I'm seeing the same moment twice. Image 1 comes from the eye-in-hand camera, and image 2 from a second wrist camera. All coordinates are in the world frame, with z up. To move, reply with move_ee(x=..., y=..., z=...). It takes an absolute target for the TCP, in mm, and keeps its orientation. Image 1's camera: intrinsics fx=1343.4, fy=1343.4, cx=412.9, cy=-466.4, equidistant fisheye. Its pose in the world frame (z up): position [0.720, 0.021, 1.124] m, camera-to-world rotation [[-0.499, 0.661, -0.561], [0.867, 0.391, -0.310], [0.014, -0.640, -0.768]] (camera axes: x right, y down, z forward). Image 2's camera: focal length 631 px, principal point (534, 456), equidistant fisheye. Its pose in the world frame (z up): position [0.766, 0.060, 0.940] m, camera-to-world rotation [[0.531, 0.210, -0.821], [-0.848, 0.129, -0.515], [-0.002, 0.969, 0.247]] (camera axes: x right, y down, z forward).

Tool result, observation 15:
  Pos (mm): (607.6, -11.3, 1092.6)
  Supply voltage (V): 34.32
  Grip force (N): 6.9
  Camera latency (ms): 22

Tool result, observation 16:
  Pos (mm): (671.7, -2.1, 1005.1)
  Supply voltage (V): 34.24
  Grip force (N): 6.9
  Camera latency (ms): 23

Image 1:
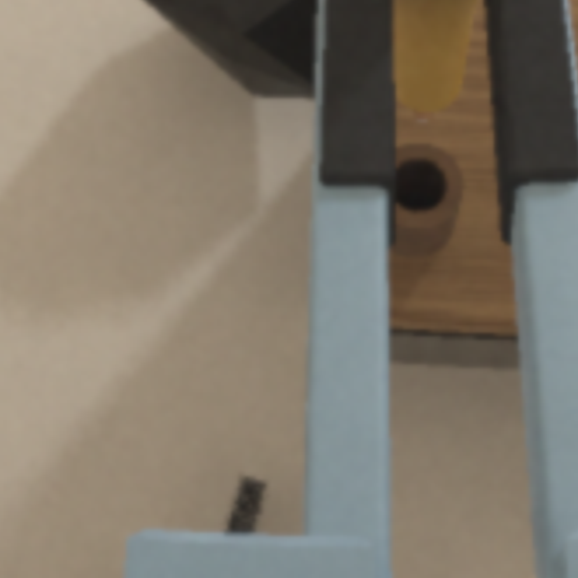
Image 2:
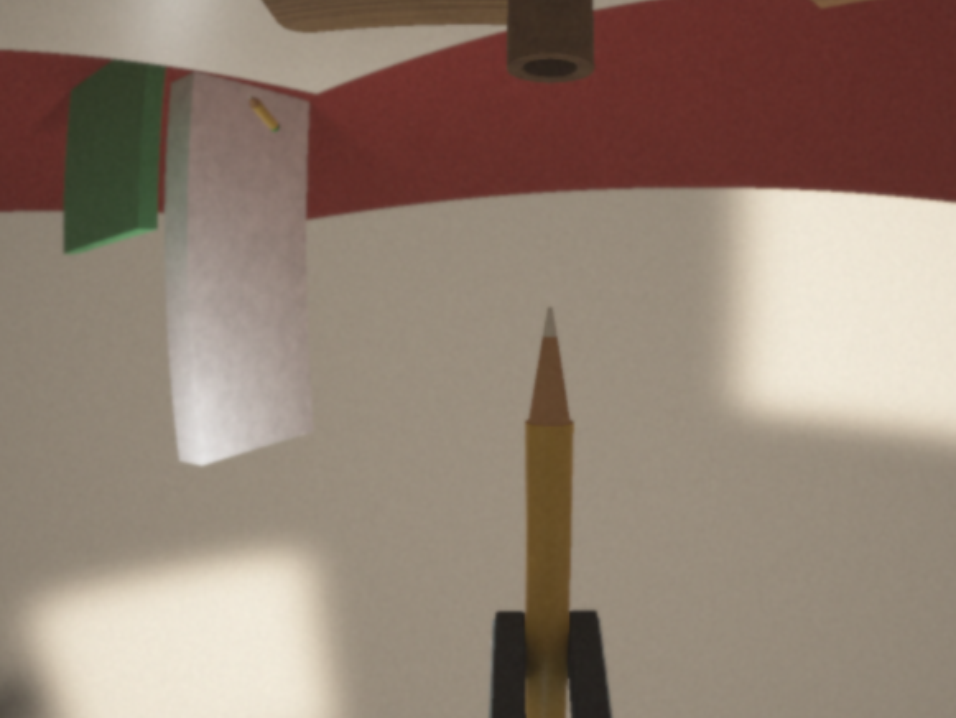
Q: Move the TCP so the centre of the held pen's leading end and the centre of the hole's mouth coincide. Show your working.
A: Now at (671.7, -2.1, 1005.1)
Move by (0.3, 0.2, -42.6)
x: 671.7 + 0.3 = 672.0
y: -2.1 + 0.2 = -1.9
z: 1005.1 - 42.6 = 962.5
So: move_ee(x=672.0, y=-1.9, z=962.5)

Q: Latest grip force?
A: 6.9 N

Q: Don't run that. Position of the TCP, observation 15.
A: (607.6, -11.3, 1092.6)

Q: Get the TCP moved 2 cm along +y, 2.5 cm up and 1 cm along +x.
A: move_ee(x=681.7, y=17.9, z=1030.1)
